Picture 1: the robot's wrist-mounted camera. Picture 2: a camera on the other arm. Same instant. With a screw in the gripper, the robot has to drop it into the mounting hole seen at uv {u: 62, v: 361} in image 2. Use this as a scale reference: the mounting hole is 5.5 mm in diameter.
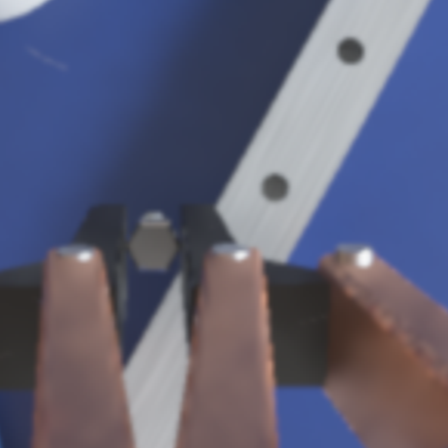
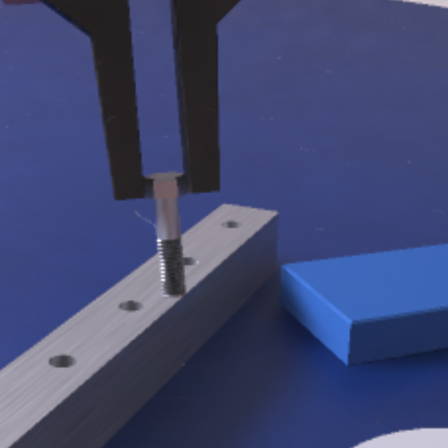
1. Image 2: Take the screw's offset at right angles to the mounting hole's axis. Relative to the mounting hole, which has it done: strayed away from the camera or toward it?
away

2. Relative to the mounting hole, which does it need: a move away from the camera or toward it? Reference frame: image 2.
toward

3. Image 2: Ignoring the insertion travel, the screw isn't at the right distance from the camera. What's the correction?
Bring it closer to the camera.

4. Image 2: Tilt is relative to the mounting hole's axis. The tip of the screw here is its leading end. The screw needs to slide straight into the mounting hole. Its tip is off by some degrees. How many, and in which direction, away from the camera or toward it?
8 degrees, toward the camera.

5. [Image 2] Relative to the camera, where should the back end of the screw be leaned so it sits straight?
Toward the camera

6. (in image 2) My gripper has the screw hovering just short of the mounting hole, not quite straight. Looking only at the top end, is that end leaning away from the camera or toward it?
Away from the camera.

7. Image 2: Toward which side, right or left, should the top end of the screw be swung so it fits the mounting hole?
right

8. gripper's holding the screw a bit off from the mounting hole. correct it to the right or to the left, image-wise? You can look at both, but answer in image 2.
to the left

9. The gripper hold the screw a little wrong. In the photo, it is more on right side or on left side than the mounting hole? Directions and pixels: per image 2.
Right side
